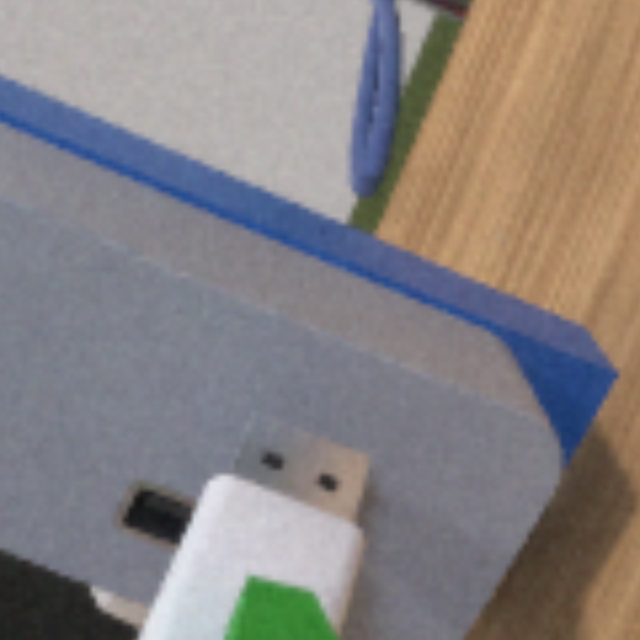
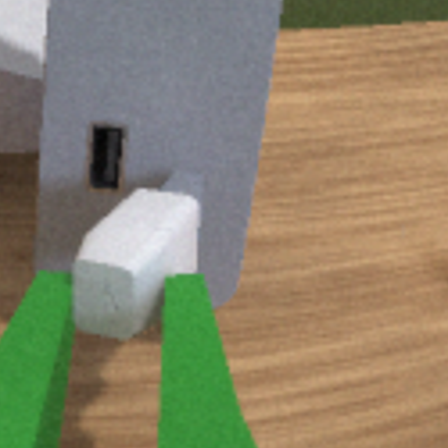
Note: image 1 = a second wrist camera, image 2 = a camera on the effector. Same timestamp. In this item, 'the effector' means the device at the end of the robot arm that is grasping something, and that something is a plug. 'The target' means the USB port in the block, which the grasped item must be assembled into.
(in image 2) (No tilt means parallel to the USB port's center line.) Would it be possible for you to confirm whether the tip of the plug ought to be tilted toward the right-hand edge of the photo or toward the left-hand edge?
It ought to be tilted toward the left-hand edge.
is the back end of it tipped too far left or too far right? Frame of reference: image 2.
left
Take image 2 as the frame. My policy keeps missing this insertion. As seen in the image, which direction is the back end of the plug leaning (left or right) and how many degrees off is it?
Left, 18.3 degrees
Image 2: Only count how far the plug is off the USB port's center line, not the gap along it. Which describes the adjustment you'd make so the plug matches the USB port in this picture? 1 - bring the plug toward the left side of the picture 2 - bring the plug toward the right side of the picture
1
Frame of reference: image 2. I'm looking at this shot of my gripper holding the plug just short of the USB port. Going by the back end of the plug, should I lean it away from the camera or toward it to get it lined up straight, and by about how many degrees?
Away from the camera, 10.0°
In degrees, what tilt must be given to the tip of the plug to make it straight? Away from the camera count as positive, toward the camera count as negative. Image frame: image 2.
-10.0°
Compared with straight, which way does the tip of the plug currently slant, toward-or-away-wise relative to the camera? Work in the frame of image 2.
Away from the camera
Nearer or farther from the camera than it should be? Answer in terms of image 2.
farther
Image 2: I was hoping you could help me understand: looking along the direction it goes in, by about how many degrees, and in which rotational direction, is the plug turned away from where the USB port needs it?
6.0° counterclockwise
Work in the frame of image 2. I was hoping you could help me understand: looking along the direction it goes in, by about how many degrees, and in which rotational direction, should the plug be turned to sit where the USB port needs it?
6.0° clockwise
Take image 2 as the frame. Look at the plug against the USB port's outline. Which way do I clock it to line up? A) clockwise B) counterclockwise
A
